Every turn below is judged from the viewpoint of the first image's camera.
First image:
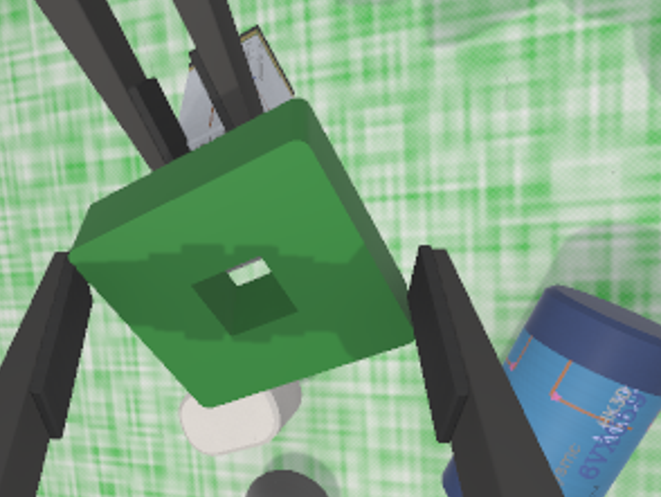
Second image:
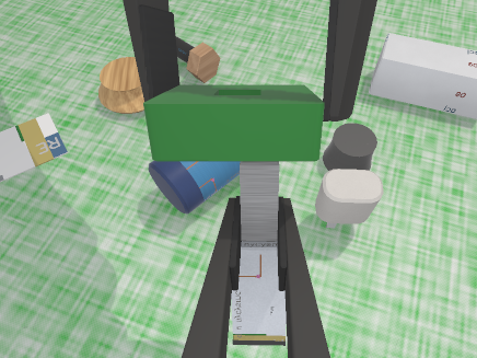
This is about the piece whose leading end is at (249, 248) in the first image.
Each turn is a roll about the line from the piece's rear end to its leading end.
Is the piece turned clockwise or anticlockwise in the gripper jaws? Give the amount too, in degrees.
29° anticlockwise
